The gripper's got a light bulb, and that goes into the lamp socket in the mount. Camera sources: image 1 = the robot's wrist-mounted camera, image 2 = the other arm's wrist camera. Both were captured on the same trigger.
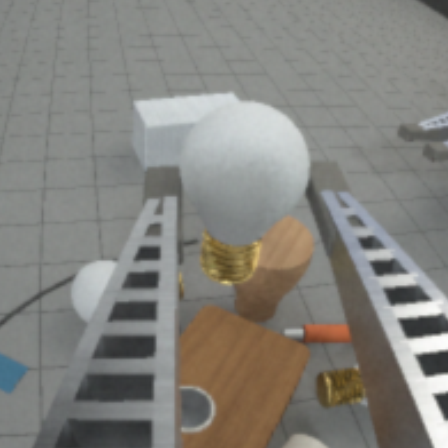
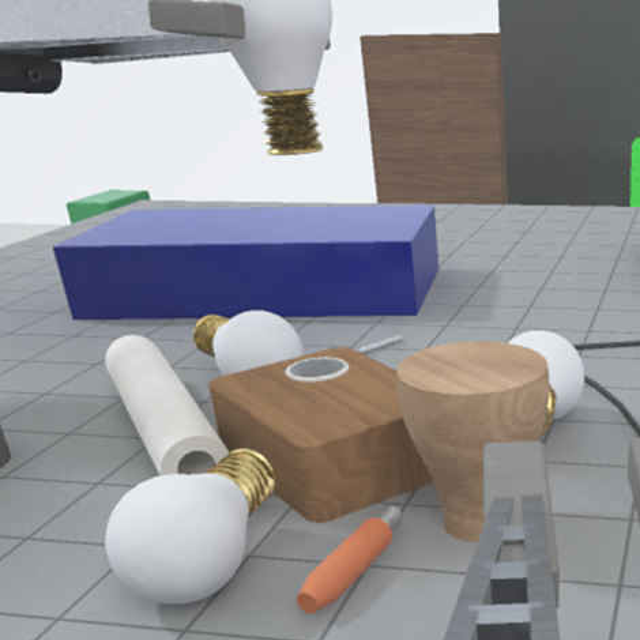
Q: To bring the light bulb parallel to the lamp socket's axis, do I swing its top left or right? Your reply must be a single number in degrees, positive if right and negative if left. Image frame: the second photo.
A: 2

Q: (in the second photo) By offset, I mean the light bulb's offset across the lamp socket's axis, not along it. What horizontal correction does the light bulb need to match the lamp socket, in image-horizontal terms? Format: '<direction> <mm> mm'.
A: left 3.2 mm

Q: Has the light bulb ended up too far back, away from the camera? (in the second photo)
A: No

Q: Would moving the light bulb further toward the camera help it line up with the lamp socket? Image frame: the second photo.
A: No
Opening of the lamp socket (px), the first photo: [188, 407]
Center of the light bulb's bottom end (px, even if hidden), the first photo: [227, 265]
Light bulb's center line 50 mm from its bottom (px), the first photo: [252, 122]
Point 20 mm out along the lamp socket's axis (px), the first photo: [191, 381]
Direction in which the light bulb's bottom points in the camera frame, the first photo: [-0.11, 0.77, 0.63]
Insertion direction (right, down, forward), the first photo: [-0.11, 0.79, 0.60]
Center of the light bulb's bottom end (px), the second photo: [295, 152]
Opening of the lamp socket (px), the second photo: [316, 367]
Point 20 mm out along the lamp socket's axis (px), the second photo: [308, 310]
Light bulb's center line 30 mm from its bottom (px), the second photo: [276, 37]
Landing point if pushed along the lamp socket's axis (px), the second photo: [328, 378]
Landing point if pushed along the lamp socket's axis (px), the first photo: [206, 388]

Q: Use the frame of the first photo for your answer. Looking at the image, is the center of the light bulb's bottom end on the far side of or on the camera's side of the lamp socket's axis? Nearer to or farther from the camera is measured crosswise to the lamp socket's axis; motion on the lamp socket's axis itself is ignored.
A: Far side
